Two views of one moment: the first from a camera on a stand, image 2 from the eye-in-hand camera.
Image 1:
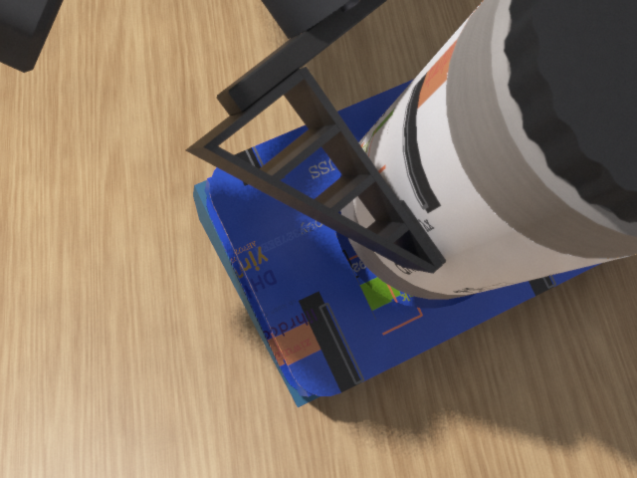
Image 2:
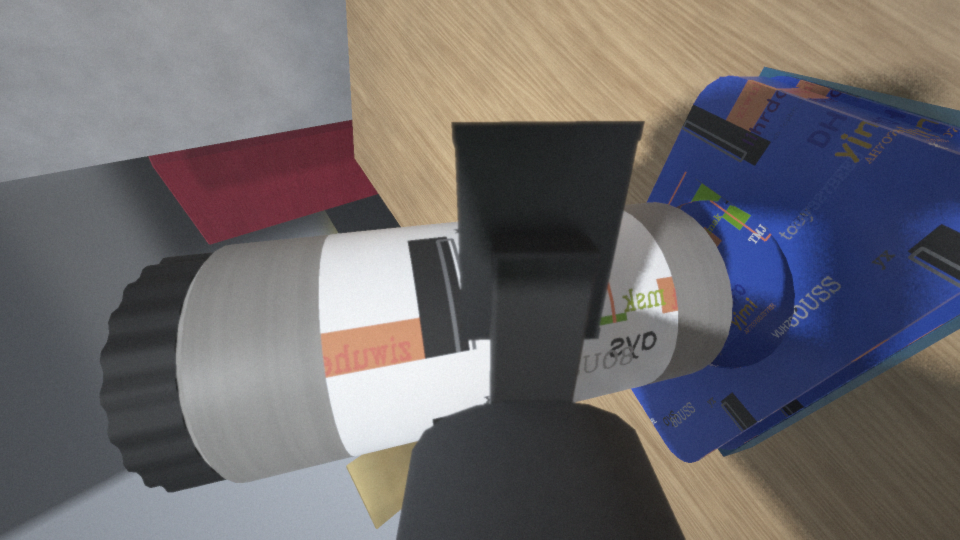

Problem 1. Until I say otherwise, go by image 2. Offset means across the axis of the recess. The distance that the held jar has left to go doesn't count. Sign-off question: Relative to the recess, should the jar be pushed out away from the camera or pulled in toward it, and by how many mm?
Out away from the camera, 4 mm
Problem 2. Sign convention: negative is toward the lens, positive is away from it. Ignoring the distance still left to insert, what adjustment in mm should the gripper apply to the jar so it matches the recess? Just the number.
4
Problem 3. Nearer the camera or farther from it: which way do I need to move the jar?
Farther from it.
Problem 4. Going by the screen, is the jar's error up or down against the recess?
The error is up on the screen.
